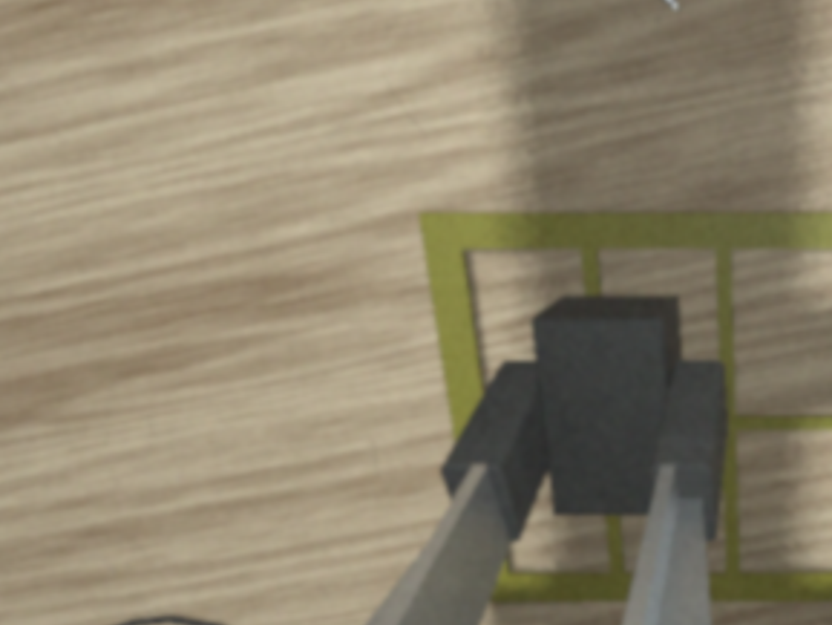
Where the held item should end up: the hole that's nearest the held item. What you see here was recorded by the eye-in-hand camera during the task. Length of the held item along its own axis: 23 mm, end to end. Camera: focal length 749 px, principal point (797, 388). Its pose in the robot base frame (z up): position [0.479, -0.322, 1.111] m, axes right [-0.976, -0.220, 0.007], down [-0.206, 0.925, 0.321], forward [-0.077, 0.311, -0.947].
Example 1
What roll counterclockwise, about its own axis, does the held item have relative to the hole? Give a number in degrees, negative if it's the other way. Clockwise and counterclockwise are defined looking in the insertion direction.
0
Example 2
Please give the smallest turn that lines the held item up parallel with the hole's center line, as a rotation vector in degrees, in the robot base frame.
[0, 0, 0]
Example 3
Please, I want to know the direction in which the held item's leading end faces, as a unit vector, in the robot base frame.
[0.00, 0.00, -1.00]
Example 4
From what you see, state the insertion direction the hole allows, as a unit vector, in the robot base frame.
[0.00, 0.00, -1.00]
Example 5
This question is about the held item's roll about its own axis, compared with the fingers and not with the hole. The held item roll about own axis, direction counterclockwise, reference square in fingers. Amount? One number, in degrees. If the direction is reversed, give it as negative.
0
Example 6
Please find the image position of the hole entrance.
(661, 336)
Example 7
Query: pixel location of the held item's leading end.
(628, 386)
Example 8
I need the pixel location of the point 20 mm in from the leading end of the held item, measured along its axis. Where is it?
(609, 416)
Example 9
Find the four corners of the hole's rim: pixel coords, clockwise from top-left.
(596, 249), (714, 249), (720, 417), (610, 417)
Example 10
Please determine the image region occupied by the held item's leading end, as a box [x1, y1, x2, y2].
[566, 297, 686, 468]
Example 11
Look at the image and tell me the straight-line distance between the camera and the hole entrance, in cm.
22.4 cm
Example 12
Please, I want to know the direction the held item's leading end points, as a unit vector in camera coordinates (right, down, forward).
[-0.01, -0.32, 0.95]
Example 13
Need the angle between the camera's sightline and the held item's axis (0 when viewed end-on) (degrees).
22°
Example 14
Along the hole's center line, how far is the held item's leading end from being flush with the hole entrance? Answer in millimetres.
Hard to tell at this size: about 40 to 63 mm. A closer look would help.
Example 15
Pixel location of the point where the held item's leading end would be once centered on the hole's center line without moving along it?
(628, 386)
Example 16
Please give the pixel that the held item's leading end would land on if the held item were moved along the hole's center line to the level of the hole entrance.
(661, 336)
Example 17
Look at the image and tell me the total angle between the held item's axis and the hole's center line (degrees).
0°
